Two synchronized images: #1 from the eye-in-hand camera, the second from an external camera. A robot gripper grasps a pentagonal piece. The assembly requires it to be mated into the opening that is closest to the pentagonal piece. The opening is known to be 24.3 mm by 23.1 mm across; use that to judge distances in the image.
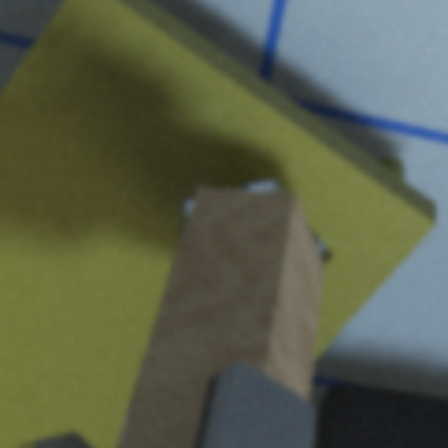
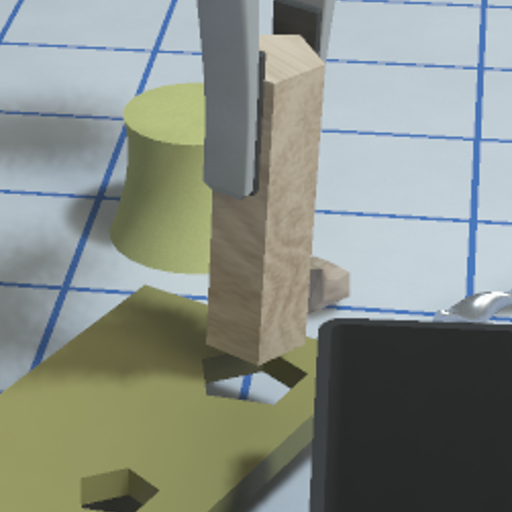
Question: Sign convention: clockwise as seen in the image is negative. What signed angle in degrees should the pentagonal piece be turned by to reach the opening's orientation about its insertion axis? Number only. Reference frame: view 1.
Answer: 19
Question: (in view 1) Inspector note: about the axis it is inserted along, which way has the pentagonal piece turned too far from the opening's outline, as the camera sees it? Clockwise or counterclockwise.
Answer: clockwise
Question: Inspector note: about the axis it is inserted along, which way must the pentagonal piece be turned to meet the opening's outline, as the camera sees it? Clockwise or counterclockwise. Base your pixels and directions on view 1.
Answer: counterclockwise
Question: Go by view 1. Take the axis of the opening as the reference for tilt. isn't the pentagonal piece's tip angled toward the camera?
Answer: yes
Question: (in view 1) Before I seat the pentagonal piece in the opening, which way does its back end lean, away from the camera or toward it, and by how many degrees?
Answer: Away from the camera, by 5 degrees.
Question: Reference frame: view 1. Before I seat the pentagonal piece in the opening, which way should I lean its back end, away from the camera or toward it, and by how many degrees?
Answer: Toward the camera, by 5 degrees.
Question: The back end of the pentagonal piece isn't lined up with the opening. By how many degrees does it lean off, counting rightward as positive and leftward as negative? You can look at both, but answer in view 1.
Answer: +3°
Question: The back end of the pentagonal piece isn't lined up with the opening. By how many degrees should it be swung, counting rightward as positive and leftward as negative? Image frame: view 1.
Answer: -3°
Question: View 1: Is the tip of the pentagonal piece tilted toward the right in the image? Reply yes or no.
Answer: no
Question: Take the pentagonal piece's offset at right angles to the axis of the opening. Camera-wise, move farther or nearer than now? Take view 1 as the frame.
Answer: Farther
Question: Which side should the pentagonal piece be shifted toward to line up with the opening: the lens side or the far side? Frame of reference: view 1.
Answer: the far side
